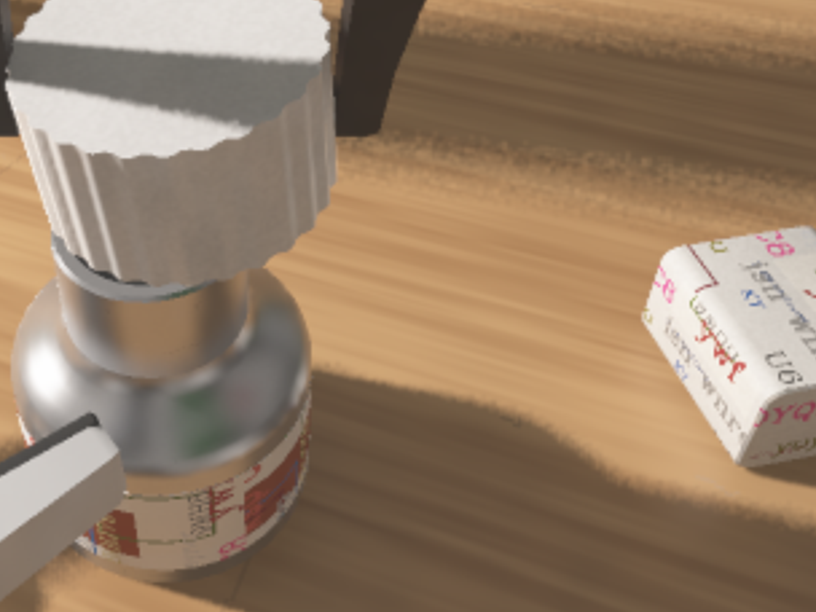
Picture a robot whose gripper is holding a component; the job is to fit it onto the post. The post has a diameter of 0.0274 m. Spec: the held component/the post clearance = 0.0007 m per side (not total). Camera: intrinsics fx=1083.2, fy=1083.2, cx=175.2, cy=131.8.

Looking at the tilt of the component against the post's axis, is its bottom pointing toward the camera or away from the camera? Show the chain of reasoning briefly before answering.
If it were straight, the component would be seen about 48° from end-on
It's seen about 46° from end-on
Its rear end leans 48 - 46 = 2° toward the camera, so its bottom points away from the camera
Final answer: away
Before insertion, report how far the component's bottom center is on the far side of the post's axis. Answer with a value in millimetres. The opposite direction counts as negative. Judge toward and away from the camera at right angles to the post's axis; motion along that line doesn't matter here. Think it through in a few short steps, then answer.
Bottom at (188, 171), post at (148, 224)
Gap along the axis ≈ 25.6 mm
Pushed straight on, it lands at (198, 323)
Its miss has a component of 102.7 px toward the camera
Scale that way ≈ 5.6 px/mm
Offset = 102.7 / 5.6 = 18.3 mm
Final answer: -18.3
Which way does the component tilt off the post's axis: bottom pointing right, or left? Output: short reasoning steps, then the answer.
Bottom at (188, 171)
10 mm back along its center line: (176, 103)
If it were straight, that would be at (184, 100)
The difference has a component of 8.6 px left
At about 9.6 px/mm, that's 8.6 / 9.6 = 0.9 mm
Its rear end leans asin(0.9 / 10) = 5° that way, so its bottom points right
Final answer: right
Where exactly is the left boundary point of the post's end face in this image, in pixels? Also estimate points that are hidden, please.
(53, 232)
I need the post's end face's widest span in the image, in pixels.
190 px
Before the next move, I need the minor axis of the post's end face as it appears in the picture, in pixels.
133 px
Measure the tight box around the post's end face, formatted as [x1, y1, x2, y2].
[54, 161, 243, 296]
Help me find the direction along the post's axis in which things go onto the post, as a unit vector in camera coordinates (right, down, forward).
[0.05, 0.77, 0.64]
